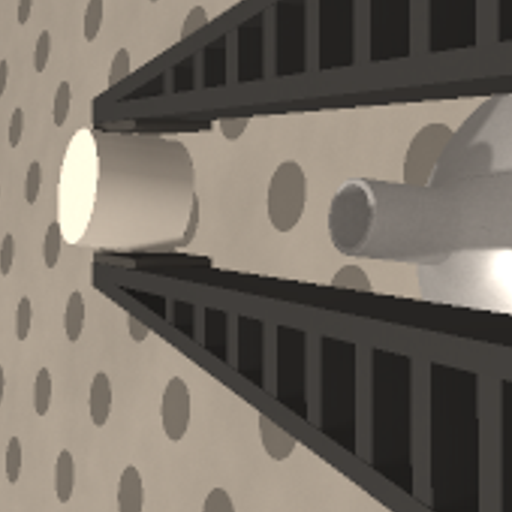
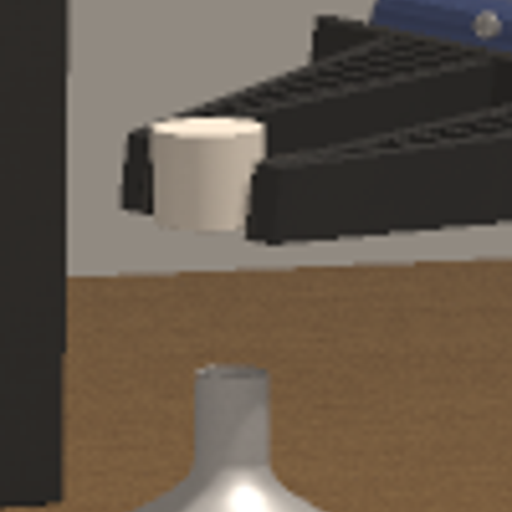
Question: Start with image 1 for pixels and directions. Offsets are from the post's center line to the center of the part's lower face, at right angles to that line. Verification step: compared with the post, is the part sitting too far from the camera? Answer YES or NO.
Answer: YES
